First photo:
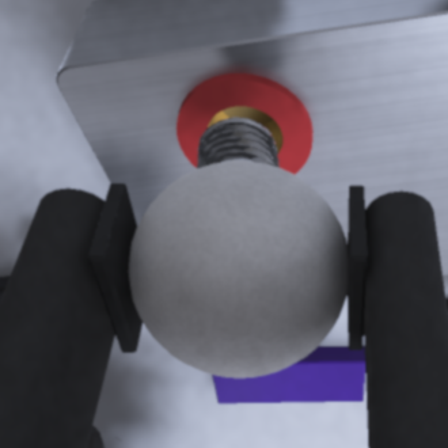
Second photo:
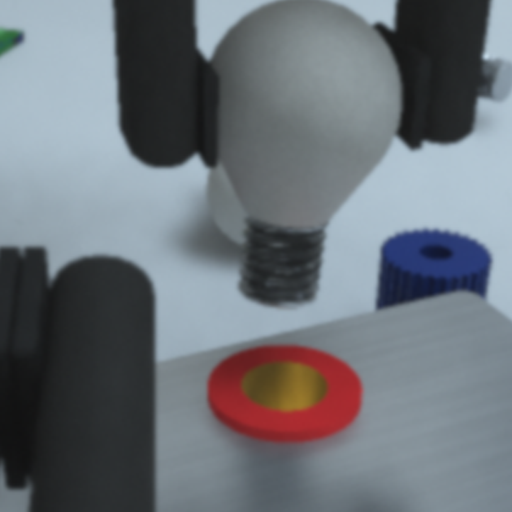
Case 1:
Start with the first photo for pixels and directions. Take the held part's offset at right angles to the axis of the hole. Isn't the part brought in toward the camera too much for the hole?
Yes
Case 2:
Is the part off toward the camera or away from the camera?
toward the camera
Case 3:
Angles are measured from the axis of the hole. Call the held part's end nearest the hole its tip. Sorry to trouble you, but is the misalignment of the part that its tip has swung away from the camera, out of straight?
Yes
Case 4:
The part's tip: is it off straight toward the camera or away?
Away, by 7°.
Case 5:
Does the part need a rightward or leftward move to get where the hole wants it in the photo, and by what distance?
Rightward, 1 mm
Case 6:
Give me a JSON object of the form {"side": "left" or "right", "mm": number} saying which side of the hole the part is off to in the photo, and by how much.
{"side": "left", "mm": 1}
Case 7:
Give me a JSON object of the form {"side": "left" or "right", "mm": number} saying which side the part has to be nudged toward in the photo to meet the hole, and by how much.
{"side": "right", "mm": 1}
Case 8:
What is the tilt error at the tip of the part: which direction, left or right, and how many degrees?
Left, 5°
